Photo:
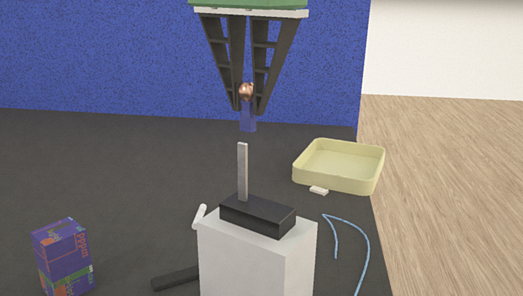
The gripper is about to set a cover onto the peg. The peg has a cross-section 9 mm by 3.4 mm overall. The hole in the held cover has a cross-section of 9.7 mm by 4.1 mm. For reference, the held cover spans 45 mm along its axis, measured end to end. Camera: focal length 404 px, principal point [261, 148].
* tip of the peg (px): [242, 142]
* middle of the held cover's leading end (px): [247, 130]
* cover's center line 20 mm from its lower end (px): [247, 109]
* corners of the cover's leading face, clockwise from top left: [239, 130], [244, 128], [256, 130], [251, 133]
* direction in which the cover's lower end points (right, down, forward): [0.00, 0.93, 0.36]
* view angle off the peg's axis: 69 deg
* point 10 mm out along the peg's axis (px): [242, 132]
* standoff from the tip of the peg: 10.1 mm
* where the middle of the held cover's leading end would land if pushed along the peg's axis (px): [247, 140]
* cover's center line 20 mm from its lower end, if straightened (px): [247, 109]
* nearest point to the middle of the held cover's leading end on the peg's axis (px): [242, 132]
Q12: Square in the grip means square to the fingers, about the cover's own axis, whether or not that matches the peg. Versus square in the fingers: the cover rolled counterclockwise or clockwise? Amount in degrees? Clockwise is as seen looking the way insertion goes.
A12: Unclear from this view: somewhere between 8 deg clockwise and 24 deg counterclockwise. A closer look or another angle would help.
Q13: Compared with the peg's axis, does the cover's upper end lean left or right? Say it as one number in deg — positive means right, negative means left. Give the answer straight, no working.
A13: -1
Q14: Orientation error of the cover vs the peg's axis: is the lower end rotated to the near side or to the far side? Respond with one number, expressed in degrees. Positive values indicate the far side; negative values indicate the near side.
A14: 0
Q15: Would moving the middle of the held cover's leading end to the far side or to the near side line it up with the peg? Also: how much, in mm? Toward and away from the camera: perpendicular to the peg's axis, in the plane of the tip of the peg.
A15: Can't tell exactly from this view: probably between 10.0 mm to the near side and 2.0 mm to the far side. A closer look or another angle would help.
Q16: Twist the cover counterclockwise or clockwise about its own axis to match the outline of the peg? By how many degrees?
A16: Unclear from this view: probably between 20 deg clockwise and 12 deg counterclockwise. I'd look again from closer, or from another side.
